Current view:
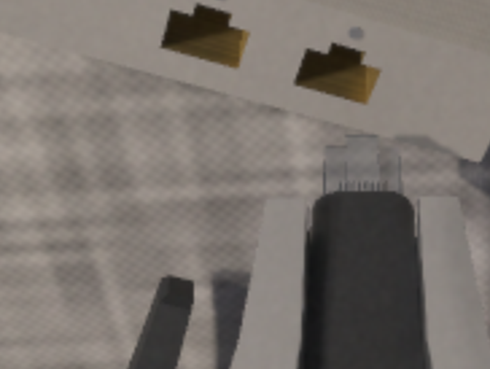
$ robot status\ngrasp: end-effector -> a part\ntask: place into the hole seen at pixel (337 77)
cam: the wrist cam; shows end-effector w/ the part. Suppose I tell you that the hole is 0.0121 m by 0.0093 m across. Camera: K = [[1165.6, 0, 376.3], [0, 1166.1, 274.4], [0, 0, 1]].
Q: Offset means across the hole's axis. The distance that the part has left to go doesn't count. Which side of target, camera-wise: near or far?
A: Far.
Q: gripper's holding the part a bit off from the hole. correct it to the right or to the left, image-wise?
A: to the left
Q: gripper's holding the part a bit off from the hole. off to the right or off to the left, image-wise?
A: to the right
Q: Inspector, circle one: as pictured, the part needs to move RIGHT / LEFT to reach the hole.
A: Left
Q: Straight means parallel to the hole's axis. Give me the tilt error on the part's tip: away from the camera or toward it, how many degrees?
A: Away from the camera, 3°
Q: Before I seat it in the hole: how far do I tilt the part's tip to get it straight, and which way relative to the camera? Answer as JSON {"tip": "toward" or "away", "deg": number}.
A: {"tip": "toward", "deg": 3}
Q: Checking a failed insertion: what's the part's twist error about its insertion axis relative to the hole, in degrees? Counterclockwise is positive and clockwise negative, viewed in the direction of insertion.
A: 19°
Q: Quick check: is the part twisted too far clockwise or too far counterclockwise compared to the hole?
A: counterclockwise
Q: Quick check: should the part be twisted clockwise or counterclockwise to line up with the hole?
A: clockwise
